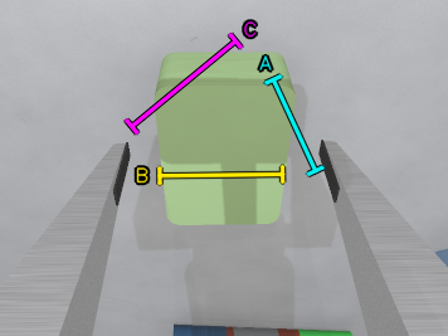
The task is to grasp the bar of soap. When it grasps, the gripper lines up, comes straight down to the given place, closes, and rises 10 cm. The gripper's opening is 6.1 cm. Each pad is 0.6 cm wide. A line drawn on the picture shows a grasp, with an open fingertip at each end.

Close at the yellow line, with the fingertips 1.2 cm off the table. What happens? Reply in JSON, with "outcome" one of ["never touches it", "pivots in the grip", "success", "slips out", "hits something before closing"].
{"outcome": "success"}
